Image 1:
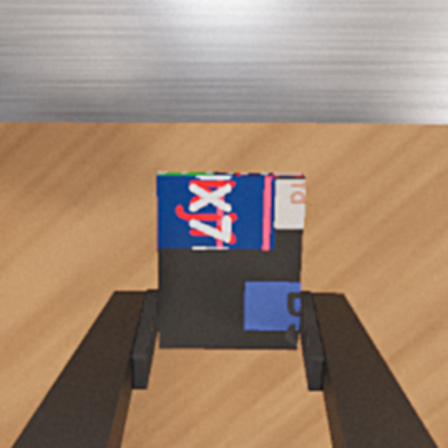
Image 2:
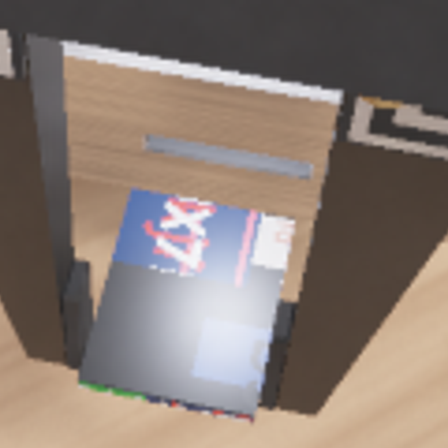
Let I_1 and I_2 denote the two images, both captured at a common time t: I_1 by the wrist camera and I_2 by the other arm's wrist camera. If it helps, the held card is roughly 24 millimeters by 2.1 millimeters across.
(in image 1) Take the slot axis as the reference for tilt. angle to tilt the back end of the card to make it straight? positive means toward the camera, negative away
+2°
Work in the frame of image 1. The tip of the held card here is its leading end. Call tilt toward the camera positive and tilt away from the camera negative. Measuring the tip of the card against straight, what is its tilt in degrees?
+2°
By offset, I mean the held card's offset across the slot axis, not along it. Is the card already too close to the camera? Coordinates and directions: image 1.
Yes
